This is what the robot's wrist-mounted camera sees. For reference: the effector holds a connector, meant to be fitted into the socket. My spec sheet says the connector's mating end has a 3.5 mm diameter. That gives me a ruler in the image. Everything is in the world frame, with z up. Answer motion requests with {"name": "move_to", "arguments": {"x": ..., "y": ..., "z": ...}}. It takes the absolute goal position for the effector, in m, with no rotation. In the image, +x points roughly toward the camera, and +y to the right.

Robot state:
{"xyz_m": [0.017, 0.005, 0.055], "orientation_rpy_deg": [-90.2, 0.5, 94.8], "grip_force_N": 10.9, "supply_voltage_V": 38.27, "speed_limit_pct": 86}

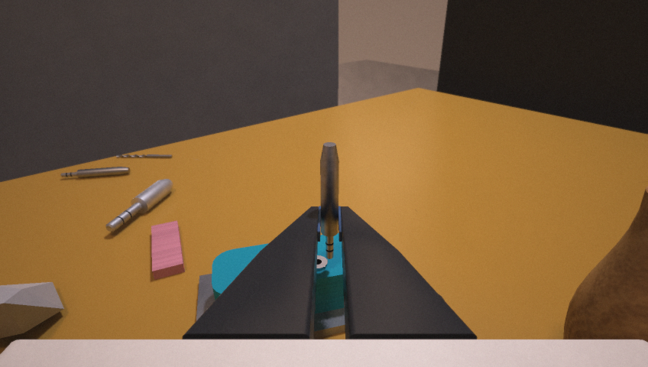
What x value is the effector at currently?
0.017
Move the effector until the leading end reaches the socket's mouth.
{"name": "move_to", "arguments": {"x": 0.014, "y": -0.001, "z": 0.049}}
